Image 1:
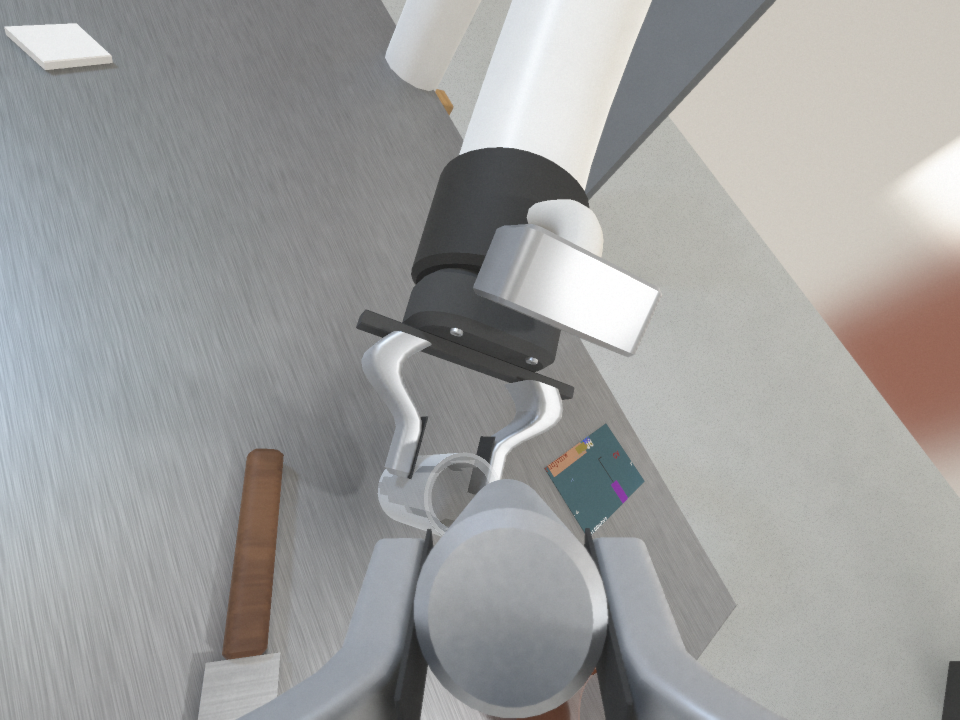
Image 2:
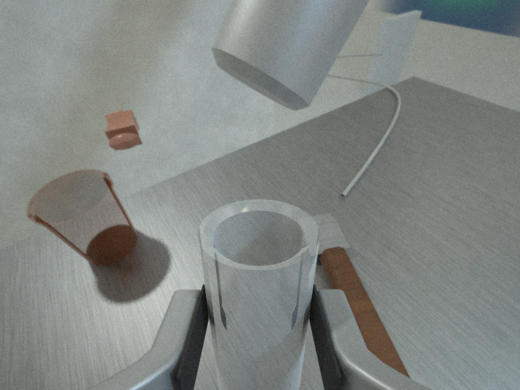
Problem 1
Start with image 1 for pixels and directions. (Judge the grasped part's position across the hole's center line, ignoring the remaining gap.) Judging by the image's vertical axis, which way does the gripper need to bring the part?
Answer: Up

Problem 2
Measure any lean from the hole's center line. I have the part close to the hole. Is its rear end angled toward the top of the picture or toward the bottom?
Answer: Bottom

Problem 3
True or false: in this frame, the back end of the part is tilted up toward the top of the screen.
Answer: False

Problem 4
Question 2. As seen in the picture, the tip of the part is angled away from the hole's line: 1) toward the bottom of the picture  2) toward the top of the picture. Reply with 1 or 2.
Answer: 2

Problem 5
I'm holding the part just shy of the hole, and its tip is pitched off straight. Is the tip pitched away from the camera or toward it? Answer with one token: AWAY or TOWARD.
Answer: AWAY
